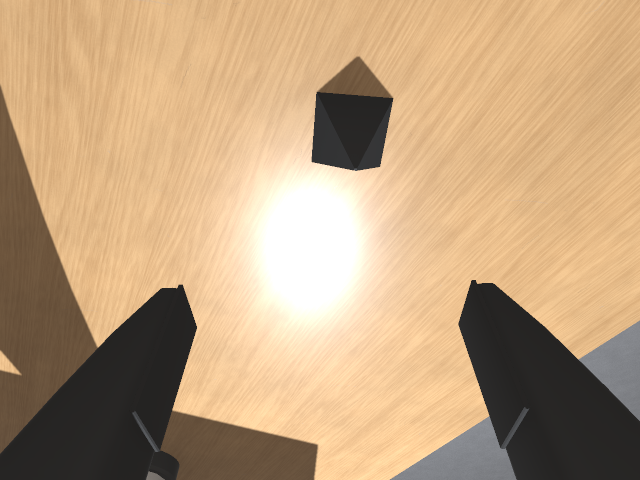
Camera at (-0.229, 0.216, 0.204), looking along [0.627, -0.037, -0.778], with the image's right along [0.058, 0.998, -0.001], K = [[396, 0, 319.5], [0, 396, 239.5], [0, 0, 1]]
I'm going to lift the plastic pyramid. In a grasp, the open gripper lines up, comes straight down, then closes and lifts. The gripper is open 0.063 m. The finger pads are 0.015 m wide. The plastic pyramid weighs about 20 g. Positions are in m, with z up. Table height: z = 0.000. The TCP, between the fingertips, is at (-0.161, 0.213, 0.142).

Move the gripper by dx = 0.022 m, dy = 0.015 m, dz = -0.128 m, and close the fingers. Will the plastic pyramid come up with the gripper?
Yes

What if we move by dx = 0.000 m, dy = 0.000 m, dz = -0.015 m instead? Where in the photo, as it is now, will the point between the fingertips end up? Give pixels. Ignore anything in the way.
(326, 260)

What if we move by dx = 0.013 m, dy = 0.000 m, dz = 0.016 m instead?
(330, 400)
